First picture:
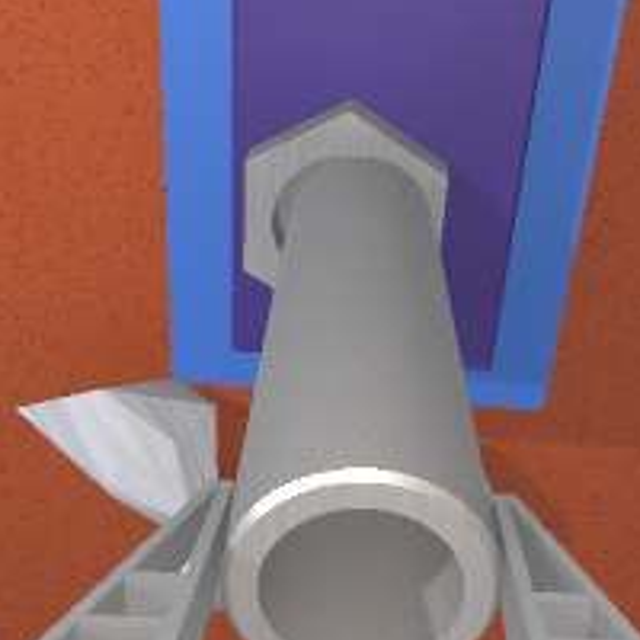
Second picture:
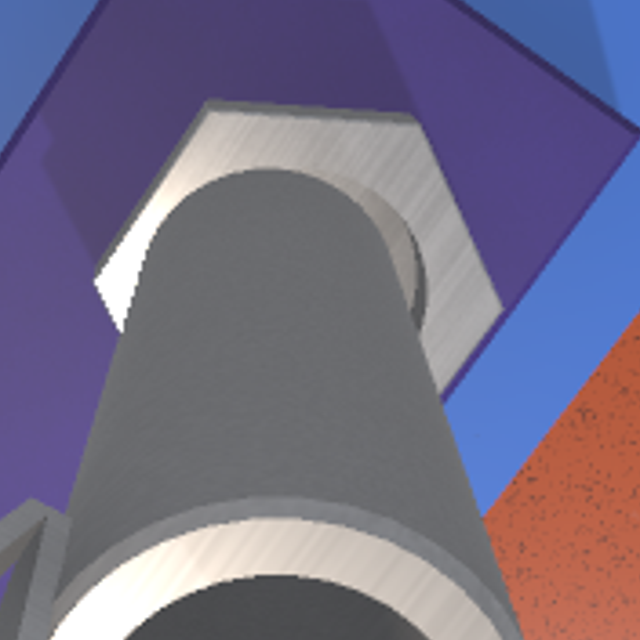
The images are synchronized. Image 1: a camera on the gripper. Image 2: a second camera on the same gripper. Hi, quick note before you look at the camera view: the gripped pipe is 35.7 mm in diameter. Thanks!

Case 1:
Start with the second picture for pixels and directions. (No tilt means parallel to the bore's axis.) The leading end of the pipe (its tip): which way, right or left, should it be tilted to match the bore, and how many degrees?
Left, 2°

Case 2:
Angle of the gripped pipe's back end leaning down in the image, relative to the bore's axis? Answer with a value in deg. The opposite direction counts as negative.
+1

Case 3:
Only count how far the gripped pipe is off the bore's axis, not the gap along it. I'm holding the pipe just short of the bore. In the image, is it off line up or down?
up

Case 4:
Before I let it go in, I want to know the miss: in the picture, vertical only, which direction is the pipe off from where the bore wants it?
Up

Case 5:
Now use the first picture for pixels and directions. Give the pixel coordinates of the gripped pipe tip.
[360, 227]

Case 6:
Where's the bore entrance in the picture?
[342, 226]

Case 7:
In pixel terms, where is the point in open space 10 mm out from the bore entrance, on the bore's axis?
[340, 241]

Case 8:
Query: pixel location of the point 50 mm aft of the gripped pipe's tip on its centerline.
[360, 311]

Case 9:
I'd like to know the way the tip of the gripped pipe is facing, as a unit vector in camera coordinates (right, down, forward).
[0.01, -0.48, 0.87]

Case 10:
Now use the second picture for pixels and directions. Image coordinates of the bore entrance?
[299, 296]

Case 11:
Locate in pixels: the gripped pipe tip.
[267, 297]

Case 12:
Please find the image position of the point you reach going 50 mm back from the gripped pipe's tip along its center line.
[269, 399]

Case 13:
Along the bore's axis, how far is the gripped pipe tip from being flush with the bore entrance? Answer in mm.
4.7 mm

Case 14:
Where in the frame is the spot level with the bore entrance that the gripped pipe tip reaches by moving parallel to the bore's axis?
[265, 290]

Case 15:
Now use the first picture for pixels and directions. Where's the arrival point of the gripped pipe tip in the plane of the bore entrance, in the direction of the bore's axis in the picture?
[361, 220]
